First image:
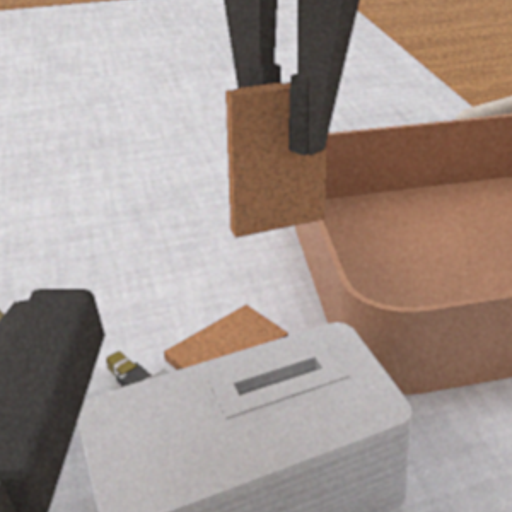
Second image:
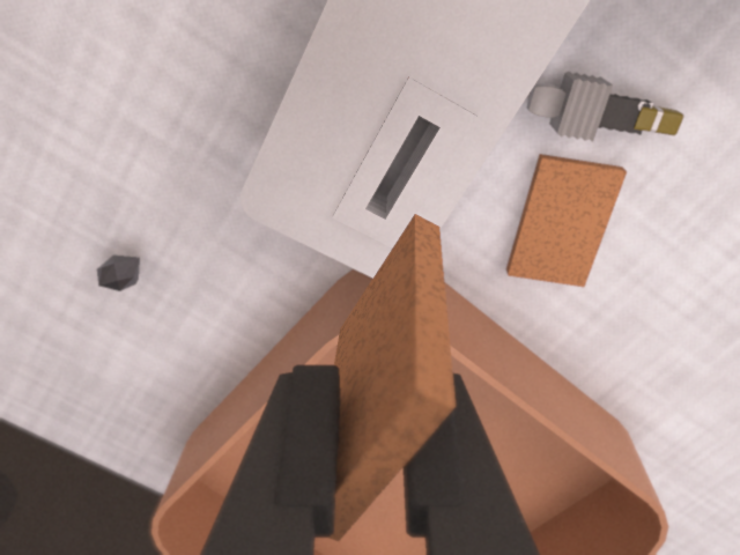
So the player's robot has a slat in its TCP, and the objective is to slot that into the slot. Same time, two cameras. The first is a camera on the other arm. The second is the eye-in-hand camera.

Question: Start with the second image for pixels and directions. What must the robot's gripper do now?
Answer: Tilt the slat's tail end 2° toward the camera, pivoting on its tip. Move the slat 2.3 mm right. Then slide it straight in.
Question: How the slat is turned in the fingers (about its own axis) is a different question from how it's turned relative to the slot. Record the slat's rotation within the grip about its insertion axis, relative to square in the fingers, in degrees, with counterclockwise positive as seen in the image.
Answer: -28°
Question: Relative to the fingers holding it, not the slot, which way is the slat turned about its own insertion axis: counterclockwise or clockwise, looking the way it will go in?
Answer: Clockwise
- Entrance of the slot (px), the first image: (278, 375)
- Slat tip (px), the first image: (277, 225)
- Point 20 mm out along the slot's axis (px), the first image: (276, 328)
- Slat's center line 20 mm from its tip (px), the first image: (277, 164)
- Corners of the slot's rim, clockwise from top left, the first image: (233, 383), (315, 356), (322, 368), (239, 395)
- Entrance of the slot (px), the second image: (401, 169)
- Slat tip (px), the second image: (387, 280)
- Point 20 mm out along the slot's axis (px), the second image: (401, 197)
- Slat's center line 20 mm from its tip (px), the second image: (382, 348)
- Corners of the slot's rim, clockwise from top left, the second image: (418, 115), (440, 127), (385, 219), (365, 209)
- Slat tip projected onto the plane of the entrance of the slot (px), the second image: (392, 171)
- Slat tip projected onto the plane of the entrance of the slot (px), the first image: (284, 377)
